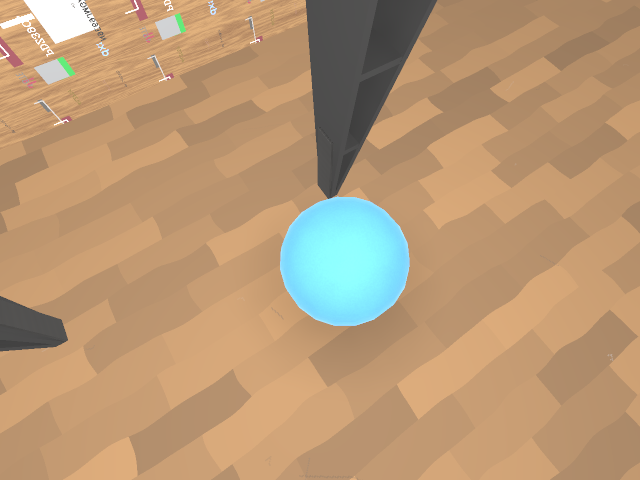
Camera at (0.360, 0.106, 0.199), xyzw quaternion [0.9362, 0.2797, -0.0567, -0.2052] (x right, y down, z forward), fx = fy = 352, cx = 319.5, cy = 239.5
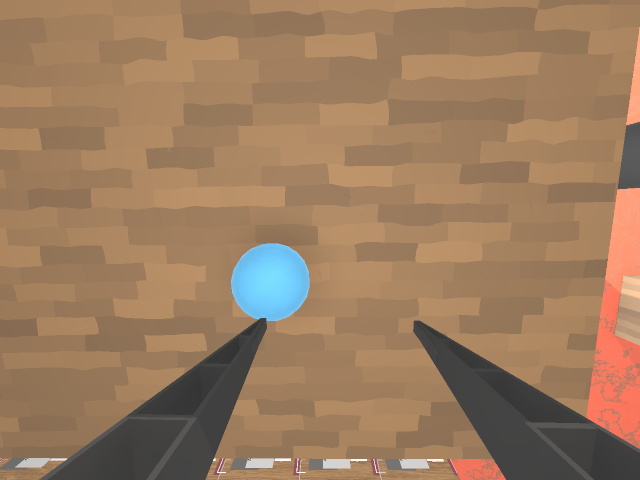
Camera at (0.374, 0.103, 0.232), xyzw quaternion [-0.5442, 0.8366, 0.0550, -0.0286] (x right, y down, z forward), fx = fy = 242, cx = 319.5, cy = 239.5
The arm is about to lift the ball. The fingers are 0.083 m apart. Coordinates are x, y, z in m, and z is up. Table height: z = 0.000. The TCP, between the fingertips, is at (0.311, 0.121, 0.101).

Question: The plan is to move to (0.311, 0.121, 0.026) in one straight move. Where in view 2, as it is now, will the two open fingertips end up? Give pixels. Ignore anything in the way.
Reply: (286, 283) and (381, 284)

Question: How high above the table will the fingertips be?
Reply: 0.026 m

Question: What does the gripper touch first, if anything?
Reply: The ball
